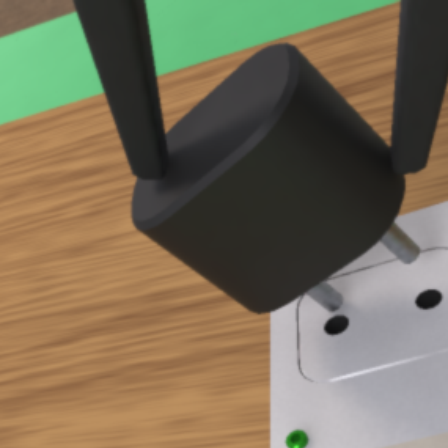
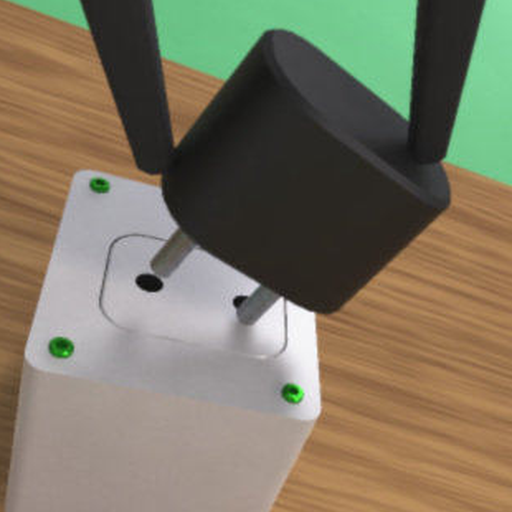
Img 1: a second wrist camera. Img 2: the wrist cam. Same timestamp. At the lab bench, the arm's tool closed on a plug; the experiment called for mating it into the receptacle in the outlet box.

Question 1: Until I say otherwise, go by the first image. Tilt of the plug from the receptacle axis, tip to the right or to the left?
Right
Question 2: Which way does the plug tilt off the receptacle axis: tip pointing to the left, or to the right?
Right
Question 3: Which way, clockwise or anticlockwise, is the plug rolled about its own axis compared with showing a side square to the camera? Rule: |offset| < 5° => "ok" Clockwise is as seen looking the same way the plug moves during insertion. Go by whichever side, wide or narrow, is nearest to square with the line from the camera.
Clockwise
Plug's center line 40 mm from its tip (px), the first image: [229, 154]
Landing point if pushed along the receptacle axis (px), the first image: [379, 295]
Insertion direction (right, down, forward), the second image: [-0.32, 0.66, 0.67]
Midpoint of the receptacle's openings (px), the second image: [198, 293]
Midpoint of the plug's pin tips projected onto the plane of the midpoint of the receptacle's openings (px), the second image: [197, 311]
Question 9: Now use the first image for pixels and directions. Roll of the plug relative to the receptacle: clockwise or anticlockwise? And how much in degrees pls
0°
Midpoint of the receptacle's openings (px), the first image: [381, 312]
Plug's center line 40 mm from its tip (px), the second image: [343, 140]
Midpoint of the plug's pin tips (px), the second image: [202, 295]
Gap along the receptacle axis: 4 mm
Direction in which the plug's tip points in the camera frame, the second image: [-0.64, 0.57, 0.52]
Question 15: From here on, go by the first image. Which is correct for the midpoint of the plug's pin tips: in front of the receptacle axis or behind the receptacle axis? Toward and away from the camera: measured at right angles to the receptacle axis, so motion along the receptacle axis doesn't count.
Behind
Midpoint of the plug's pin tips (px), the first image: [373, 281]
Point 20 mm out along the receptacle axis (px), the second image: [224, 211]
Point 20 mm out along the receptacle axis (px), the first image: [350, 238]
